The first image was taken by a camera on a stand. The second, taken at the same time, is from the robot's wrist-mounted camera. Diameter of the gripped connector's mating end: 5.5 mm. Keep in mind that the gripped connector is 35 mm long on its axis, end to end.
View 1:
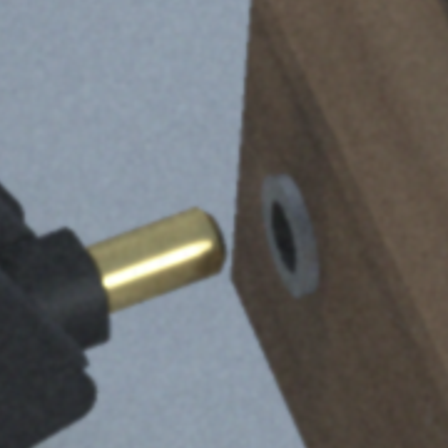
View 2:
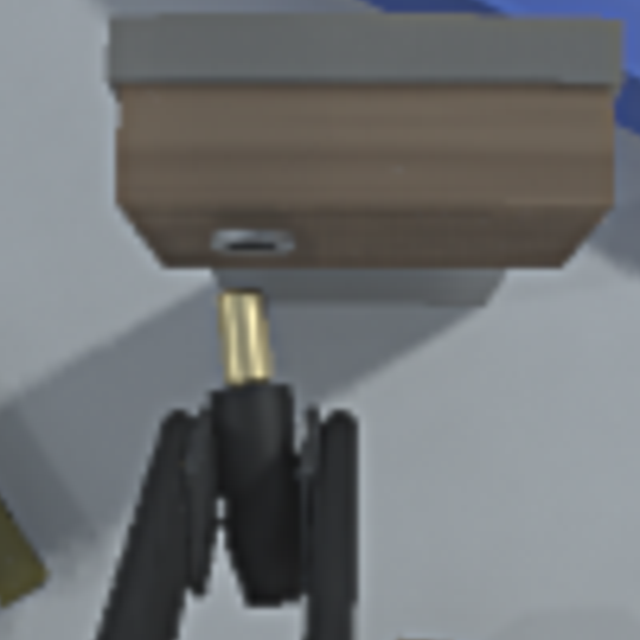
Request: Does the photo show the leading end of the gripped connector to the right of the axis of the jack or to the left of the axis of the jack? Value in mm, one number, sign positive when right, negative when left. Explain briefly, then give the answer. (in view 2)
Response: Tip at (239, 290), jack at (252, 245)
Gap along the axis ≈ 5.0 mm
Pushed straight in, it lands at (239, 245)
Its miss has a component of 12.5 px left
Scale that way ≈ 8.96 px/mm
Offset = 12.5 / 8.96 = 1.4 mm
Answer: -1.4
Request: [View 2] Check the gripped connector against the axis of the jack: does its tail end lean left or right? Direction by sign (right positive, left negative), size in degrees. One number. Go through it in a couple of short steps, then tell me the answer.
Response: Tip at (239, 290)
30 mm back along its center line: (268, 559)
If it were straight, that would be at (237, 561)
The difference has a component of 31.2 px right
At about 9.08 px/mm, that's 31.2 / 9.08 = 3.4 mm
Its tail end leans asin(3.4 / 30) = 7° that way, so its tip points left
Answer: 7
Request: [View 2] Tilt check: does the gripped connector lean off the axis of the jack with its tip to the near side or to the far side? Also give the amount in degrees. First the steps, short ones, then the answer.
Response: If it were straight, the gripped connector would be seen about 81° from end-on
It's seen about 82° from end-on
Its tail end leans 82 - 81 = 1° to the far side, so its tip points to the near side
Answer: Near side, 1°
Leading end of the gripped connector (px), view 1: (216, 237)
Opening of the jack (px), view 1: (284, 236)
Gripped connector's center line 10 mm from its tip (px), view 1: (97, 280)
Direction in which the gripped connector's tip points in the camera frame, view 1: [0.92, -0.32, 0.24]
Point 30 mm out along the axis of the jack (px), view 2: (250, 515)
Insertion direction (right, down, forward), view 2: [0.00, -1.00, 0.05]
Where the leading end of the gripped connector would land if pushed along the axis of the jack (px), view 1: (278, 221)
